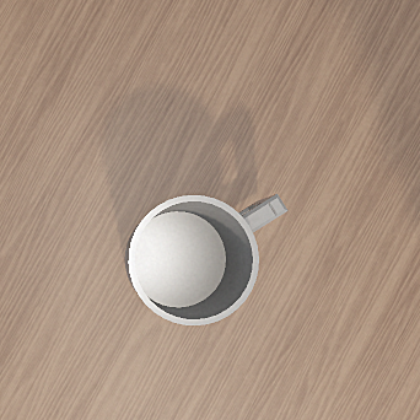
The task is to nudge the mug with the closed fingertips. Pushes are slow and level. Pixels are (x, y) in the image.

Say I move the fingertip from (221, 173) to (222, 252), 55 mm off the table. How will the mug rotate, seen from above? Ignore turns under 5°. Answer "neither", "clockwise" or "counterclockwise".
clockwise
